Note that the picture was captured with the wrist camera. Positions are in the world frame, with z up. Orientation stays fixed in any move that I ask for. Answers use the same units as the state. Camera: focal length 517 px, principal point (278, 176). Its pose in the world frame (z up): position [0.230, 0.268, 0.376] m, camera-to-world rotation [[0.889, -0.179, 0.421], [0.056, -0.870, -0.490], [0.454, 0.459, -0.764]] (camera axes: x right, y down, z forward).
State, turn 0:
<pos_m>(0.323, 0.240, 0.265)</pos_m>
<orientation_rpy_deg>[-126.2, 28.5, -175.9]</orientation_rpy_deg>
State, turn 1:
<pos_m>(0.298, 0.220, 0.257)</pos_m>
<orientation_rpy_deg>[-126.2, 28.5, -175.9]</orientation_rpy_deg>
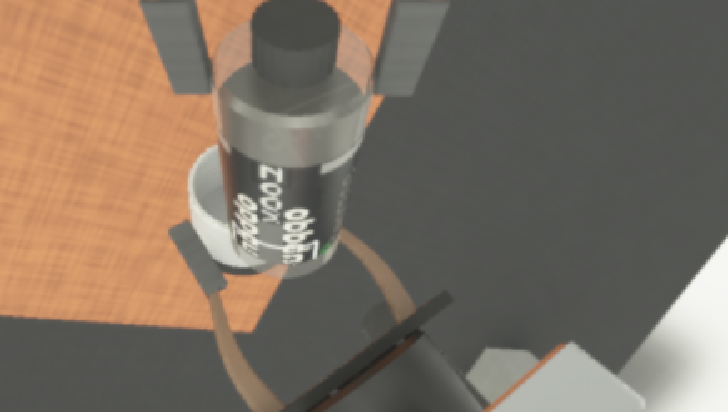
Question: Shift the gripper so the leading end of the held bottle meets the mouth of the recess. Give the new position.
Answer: (0.297, 0.222, 0.221)
